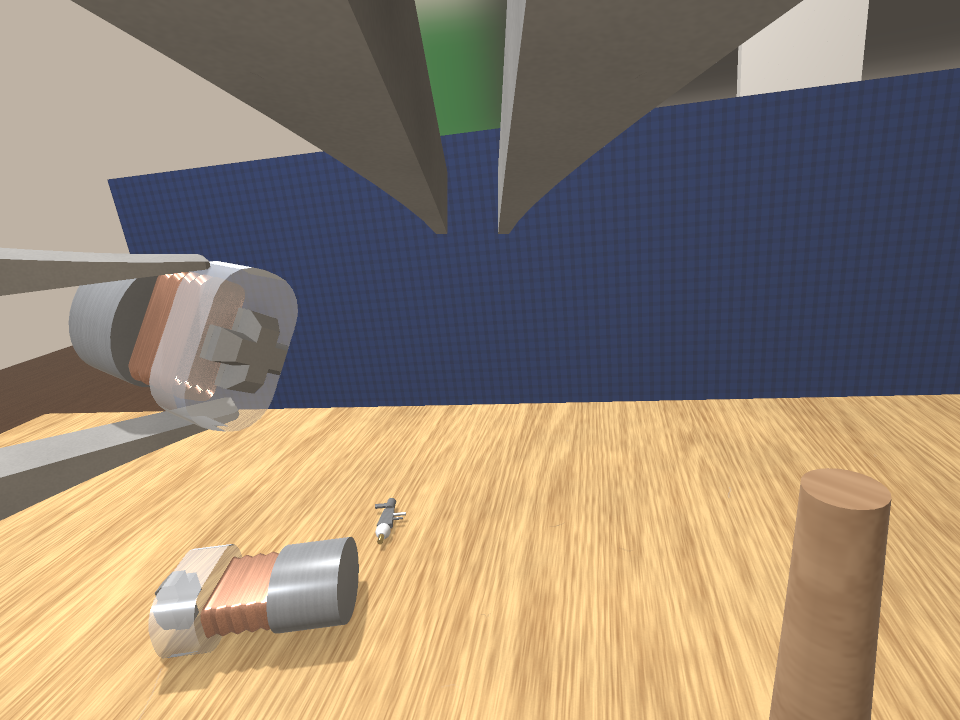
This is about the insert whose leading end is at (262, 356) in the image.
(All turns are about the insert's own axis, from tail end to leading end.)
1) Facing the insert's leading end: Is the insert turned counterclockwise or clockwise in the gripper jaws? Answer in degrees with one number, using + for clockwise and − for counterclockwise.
30

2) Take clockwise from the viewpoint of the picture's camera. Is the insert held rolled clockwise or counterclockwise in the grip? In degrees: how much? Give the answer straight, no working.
Clockwise, 30°

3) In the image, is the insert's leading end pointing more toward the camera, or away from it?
Toward

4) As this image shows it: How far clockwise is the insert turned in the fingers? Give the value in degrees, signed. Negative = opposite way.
30
